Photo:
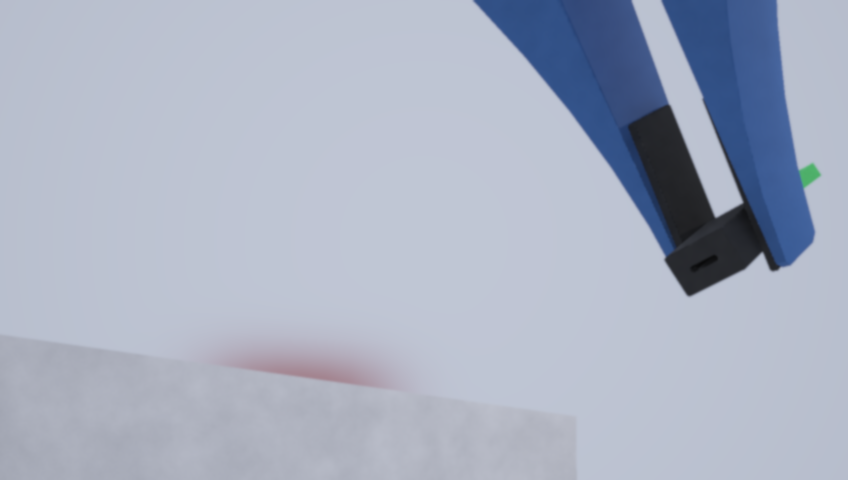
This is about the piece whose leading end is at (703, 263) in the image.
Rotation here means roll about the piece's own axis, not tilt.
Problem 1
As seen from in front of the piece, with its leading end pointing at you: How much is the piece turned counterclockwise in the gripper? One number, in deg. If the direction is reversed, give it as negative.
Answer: 12
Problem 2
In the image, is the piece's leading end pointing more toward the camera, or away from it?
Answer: toward
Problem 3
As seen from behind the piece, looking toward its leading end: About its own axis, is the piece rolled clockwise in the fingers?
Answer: yes
